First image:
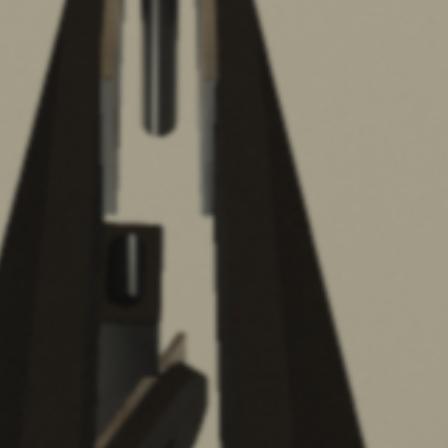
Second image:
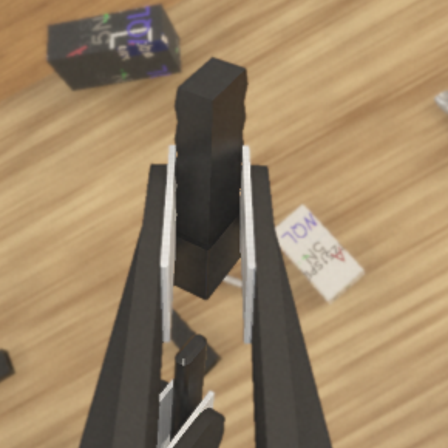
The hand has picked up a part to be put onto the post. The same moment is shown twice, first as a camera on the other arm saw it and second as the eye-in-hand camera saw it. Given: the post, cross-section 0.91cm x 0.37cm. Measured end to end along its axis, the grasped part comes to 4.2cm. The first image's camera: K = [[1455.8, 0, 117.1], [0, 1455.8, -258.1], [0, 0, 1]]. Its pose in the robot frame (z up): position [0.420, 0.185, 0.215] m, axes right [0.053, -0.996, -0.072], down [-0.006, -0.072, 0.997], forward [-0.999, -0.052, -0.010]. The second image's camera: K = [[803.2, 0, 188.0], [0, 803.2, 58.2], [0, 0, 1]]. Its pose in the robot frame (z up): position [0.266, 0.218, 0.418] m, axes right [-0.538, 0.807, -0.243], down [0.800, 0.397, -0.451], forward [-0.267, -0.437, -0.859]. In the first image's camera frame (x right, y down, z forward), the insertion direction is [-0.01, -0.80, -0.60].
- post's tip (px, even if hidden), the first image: (159,106)
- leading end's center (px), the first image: (125,269)
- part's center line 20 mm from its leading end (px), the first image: (126,378)
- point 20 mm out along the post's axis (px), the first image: (158,222)
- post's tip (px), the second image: (191,345)
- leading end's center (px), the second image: (206,268)
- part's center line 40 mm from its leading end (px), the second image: (212,89)
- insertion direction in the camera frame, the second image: [-0.05, 0.88, 0.47]
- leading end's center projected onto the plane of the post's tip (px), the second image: (199,363)
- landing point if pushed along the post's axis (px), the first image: (123,128)
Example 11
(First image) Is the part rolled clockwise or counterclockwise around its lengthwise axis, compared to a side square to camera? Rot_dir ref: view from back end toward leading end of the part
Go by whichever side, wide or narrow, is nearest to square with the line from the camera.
counterclockwise
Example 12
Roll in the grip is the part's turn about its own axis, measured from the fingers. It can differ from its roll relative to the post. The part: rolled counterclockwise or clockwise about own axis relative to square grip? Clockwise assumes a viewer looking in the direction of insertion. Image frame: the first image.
clockwise
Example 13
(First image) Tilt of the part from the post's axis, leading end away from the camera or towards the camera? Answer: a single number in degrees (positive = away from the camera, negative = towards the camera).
+5
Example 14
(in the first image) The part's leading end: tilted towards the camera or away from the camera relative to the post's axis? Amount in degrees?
away, 5°
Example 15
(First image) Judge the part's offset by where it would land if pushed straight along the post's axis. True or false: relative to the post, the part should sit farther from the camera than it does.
True
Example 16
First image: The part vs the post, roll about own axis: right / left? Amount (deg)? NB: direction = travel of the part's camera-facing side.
left, 2°
